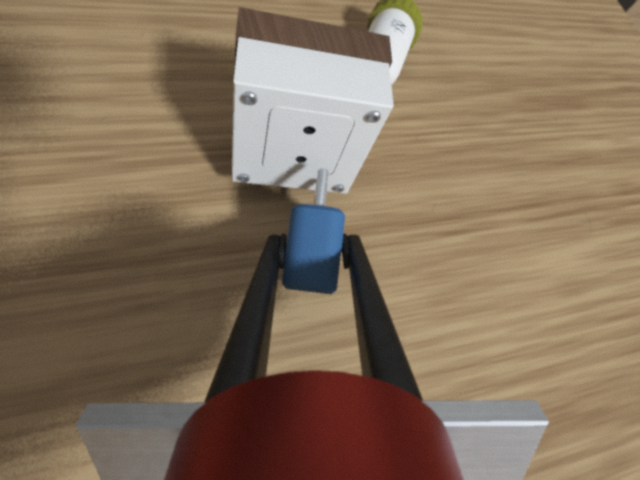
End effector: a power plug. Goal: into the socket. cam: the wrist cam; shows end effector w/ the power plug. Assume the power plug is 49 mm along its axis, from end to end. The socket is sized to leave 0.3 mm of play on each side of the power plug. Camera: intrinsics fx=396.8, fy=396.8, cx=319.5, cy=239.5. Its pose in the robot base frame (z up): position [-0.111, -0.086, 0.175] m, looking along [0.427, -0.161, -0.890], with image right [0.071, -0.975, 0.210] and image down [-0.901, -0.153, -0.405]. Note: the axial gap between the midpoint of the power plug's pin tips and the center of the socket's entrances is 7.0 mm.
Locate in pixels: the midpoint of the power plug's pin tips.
(323, 176)

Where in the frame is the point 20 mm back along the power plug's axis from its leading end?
(317, 222)

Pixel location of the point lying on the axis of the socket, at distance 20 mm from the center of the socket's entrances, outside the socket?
(304, 187)

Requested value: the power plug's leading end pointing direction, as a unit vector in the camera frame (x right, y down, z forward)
[0.12, -0.99, 0.12]

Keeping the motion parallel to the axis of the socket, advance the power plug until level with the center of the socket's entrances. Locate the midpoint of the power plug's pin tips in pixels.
(323, 162)

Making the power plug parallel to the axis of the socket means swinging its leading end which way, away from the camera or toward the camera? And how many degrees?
away, 17.4°

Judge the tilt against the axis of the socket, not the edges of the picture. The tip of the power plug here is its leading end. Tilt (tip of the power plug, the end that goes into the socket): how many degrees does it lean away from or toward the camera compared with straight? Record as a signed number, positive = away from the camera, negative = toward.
-17.4°

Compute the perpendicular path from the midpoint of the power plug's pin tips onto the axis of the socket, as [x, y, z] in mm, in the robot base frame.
[-0.8, 9.7, 9.8]

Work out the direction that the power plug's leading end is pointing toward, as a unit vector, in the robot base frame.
[0.95, 0.02, 0.32]

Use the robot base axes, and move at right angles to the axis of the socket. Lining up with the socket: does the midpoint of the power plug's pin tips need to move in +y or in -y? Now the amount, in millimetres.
+y, 9.7 mm

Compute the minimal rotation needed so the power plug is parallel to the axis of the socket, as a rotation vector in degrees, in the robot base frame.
[-1, 18, 3]

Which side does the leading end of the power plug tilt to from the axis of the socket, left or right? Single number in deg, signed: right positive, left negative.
6.9

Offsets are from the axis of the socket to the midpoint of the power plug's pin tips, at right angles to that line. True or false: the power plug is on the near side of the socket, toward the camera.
False

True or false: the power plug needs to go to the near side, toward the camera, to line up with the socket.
True

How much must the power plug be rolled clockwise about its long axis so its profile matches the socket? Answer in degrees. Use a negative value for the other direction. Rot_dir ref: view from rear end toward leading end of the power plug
11.4

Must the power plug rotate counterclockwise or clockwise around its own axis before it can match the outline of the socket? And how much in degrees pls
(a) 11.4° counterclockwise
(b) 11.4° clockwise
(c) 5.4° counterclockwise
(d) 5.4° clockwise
b
